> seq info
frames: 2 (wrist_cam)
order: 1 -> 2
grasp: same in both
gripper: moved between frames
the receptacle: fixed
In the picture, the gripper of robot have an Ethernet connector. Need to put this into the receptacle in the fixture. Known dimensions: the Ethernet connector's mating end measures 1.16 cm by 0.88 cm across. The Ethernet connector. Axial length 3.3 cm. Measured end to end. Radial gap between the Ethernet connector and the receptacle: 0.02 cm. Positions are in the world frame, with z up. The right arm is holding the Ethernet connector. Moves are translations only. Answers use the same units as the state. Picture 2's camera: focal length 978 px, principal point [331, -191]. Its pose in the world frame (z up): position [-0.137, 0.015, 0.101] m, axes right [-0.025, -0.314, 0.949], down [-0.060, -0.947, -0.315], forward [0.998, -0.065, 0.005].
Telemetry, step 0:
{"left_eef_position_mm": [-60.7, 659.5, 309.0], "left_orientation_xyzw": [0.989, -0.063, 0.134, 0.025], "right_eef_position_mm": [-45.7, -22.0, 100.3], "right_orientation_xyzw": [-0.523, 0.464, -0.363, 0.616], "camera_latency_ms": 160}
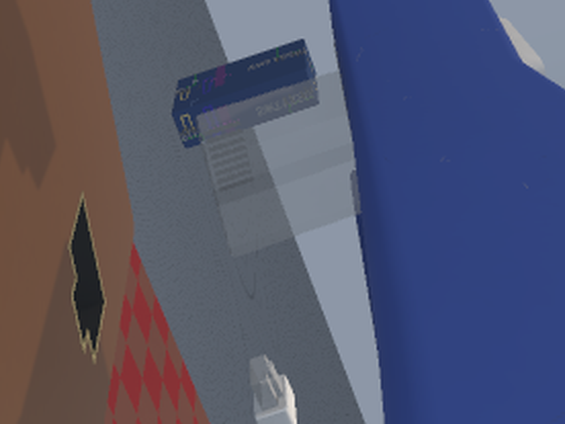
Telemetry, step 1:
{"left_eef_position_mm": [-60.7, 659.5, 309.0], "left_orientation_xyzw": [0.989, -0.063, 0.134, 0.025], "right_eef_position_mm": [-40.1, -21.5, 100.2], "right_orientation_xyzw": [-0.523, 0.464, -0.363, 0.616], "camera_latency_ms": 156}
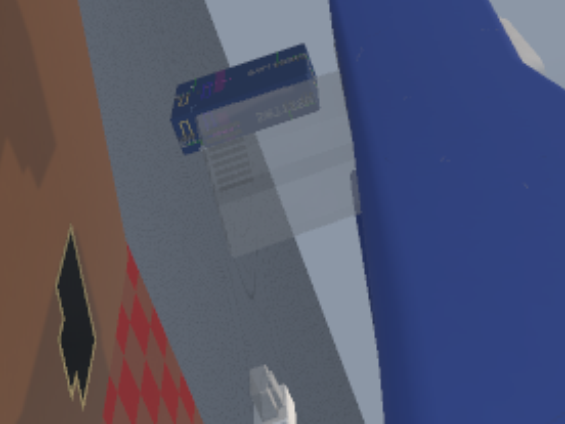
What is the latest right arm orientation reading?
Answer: [-0.523, 0.464, -0.363, 0.616]

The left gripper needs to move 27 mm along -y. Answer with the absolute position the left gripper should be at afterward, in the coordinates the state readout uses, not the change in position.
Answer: [-60.7, 632.5, 309.0]
